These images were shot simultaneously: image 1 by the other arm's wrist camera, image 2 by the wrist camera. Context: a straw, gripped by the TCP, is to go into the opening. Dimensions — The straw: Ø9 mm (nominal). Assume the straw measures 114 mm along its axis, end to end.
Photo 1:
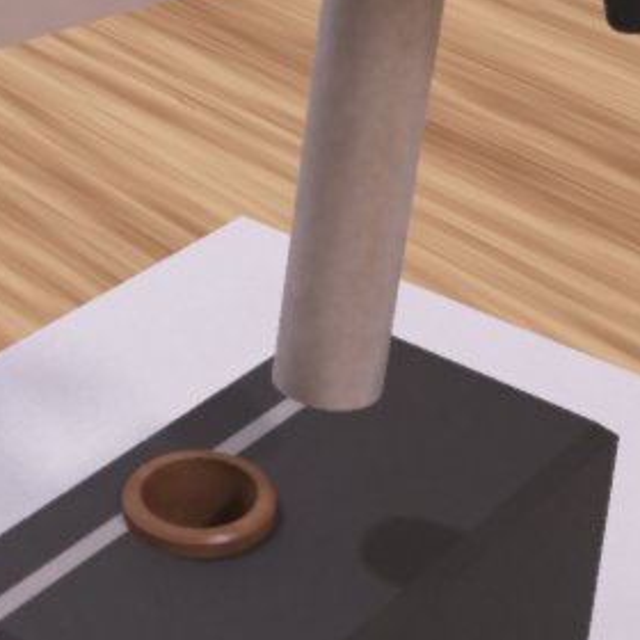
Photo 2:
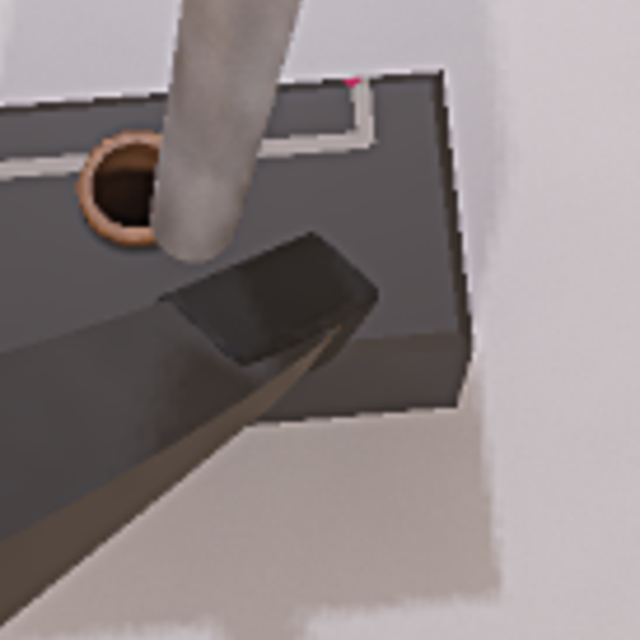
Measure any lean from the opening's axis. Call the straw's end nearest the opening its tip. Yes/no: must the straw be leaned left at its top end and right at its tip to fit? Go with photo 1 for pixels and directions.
yes
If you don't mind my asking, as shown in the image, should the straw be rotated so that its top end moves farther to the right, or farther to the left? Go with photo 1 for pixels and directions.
Its top end should move 5° farther to the left.
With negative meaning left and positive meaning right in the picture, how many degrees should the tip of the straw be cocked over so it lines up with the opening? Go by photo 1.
5°
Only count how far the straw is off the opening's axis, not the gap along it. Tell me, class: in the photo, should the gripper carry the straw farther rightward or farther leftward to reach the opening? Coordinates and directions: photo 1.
It should carry it farther leftward.
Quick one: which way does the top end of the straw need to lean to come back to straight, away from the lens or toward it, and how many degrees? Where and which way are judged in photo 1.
Toward the lens, 5°
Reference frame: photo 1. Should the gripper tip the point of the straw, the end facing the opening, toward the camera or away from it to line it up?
Away from it
